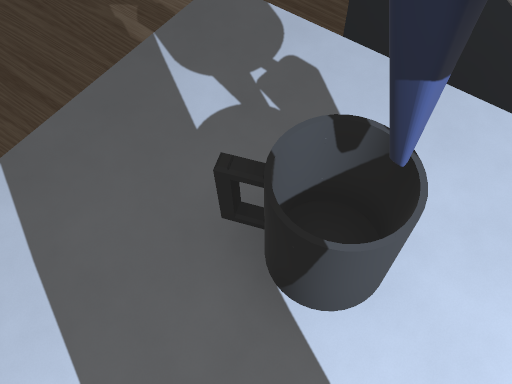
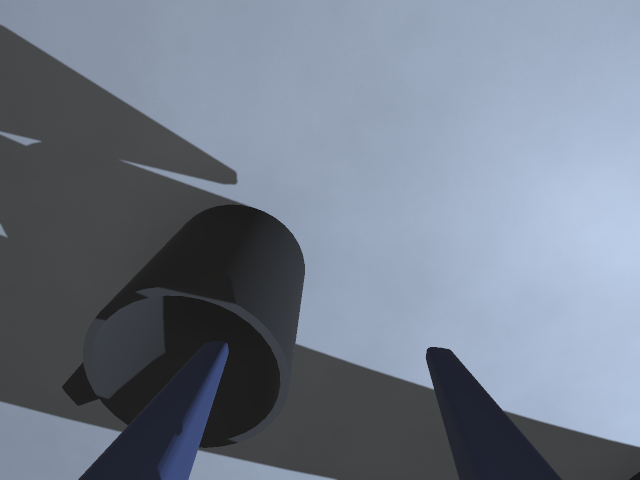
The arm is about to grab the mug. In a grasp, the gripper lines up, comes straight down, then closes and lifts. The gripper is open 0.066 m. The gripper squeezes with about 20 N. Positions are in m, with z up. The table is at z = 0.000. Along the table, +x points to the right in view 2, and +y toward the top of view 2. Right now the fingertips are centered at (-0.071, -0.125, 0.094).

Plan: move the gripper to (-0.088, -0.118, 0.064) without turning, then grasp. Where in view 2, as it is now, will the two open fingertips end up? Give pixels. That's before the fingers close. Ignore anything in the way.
(203, 284) and (368, 288)

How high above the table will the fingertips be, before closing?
0.064 m

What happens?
It's held firmly, and lifts cleanly.

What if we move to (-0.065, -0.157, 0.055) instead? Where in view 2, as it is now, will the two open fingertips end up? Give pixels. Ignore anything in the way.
(268, 348) and (412, 352)
